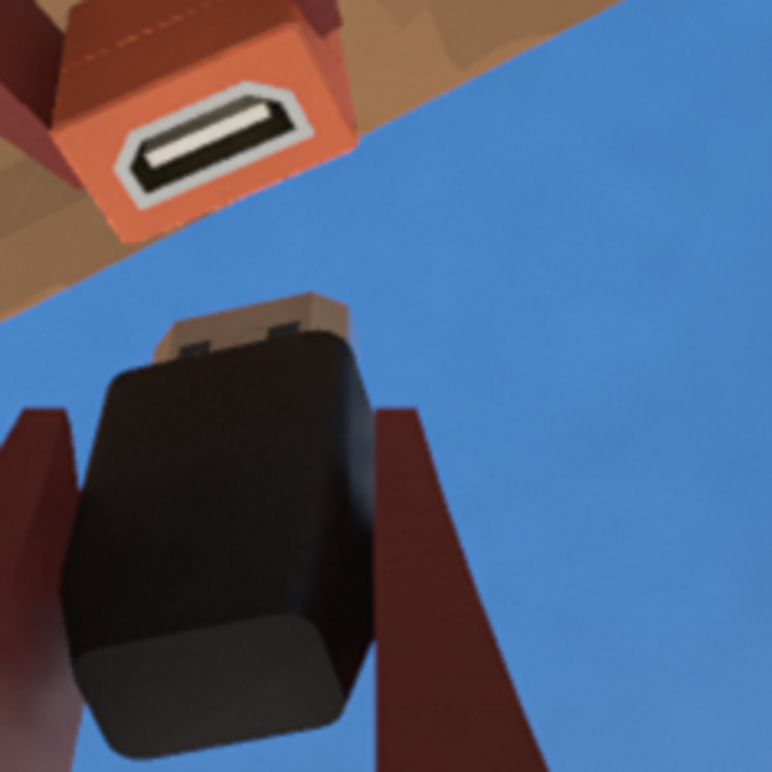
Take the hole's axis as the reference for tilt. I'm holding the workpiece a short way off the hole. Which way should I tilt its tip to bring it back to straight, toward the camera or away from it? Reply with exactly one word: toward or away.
toward
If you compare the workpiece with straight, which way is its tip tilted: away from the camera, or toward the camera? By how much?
Away from the camera, 3.8 degrees
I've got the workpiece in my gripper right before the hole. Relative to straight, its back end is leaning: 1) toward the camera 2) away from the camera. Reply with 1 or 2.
1
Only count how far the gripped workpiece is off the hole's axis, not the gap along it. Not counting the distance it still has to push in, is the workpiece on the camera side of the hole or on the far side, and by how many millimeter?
On the camera side, 1.4 mm.
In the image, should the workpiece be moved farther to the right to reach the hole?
No
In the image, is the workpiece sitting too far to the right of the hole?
Yes
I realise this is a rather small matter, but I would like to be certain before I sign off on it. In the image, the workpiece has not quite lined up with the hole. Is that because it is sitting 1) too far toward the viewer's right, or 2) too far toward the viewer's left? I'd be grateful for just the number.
1
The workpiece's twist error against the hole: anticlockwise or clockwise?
The twist error is clockwise.
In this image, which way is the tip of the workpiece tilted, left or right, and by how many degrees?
Right, 5.9 degrees
